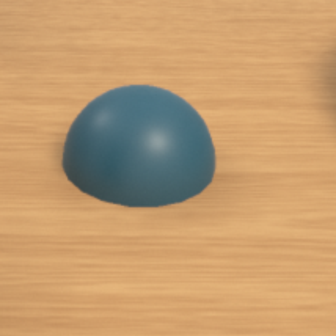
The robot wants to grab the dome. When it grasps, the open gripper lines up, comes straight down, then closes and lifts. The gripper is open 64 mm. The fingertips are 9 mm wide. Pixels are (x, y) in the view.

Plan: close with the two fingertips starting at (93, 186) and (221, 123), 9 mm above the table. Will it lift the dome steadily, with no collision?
Yes
